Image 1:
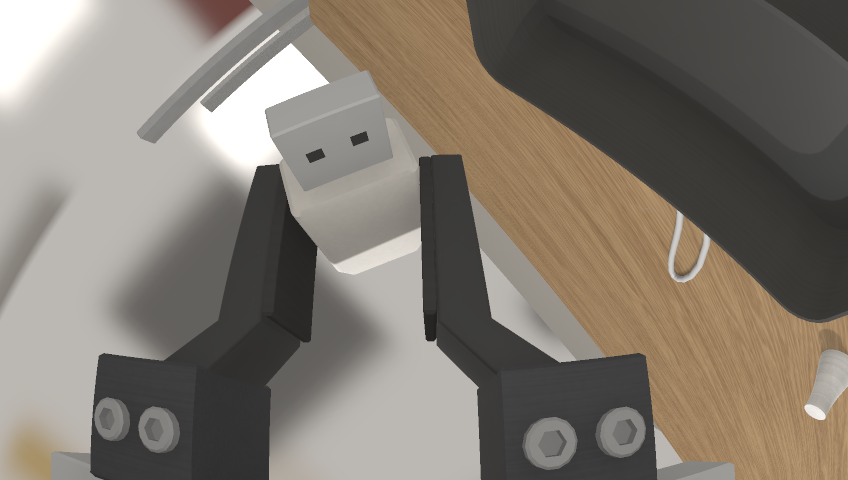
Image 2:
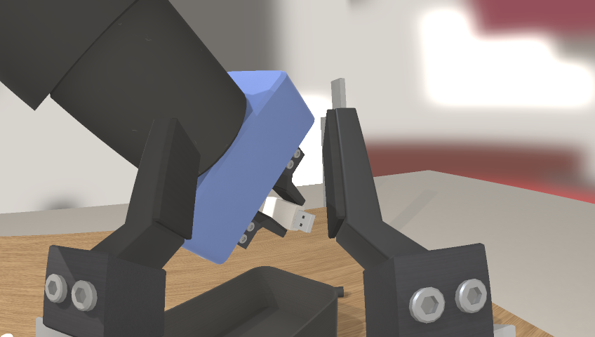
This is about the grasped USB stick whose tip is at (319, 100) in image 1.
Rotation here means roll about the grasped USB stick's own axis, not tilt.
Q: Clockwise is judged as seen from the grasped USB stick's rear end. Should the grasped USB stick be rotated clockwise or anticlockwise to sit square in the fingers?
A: Anticlockwise
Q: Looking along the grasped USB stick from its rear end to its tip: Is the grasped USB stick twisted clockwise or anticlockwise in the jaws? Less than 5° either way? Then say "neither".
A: Clockwise
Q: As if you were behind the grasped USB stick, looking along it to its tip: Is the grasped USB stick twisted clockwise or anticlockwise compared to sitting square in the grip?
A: Clockwise
